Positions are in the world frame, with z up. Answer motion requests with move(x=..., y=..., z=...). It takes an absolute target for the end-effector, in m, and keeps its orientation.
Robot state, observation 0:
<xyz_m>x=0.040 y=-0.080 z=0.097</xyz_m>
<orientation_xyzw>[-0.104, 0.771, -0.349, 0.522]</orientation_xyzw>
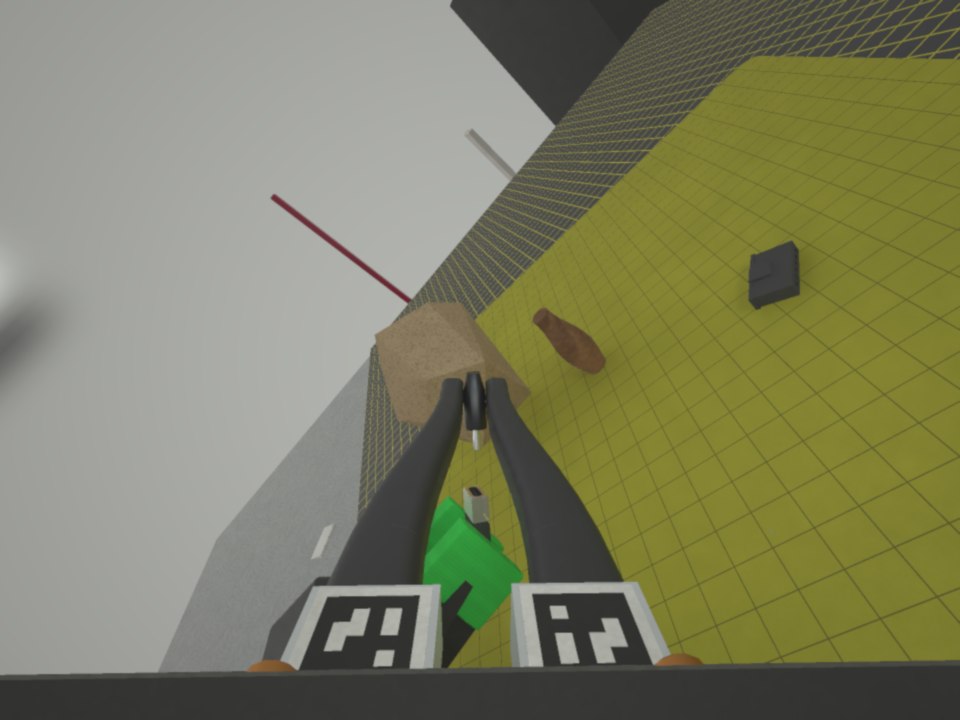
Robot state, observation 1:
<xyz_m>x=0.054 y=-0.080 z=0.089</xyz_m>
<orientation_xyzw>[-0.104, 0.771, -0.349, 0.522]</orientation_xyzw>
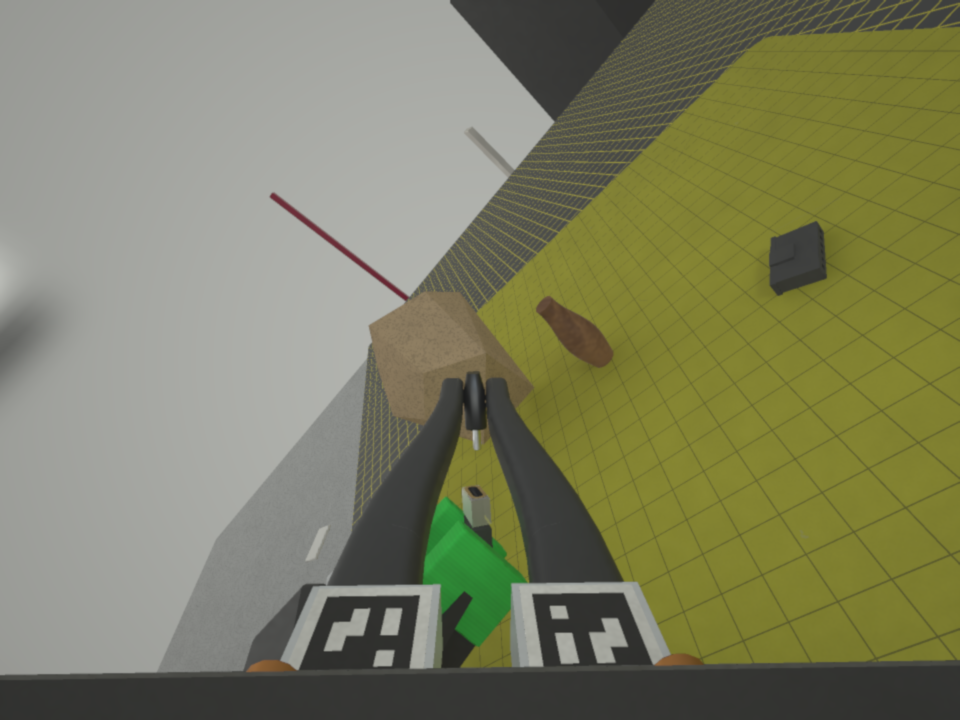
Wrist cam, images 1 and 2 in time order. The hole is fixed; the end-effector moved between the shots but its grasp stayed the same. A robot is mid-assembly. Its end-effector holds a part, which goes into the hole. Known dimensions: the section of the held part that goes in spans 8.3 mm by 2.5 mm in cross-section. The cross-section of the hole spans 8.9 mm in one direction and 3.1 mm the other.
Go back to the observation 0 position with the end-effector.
move(x=0.040, y=-0.080, z=0.097)
